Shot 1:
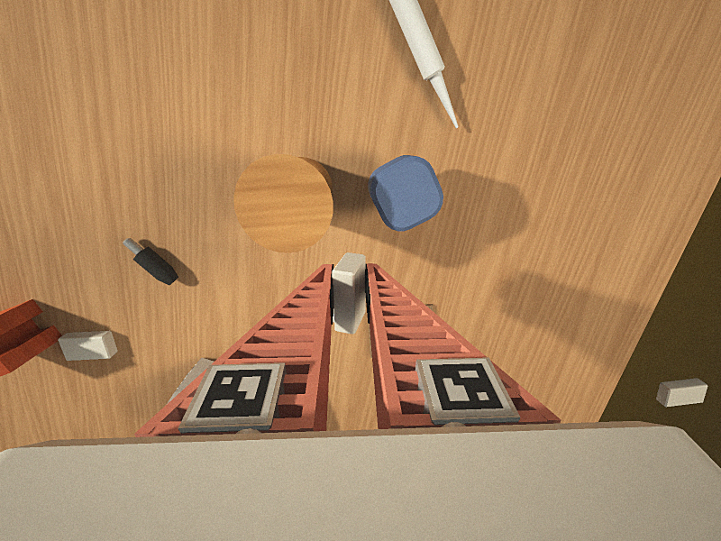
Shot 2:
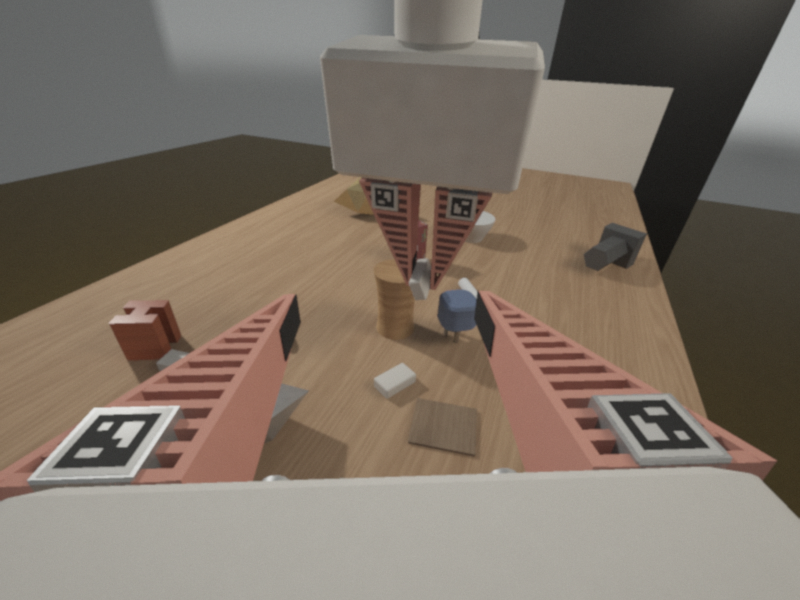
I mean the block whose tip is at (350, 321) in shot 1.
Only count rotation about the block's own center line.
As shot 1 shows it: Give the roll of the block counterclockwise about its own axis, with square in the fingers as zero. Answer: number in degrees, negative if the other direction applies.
-19
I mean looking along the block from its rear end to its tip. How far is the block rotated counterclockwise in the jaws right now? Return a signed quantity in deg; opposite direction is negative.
-19
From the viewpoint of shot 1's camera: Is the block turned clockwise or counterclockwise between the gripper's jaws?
Clockwise
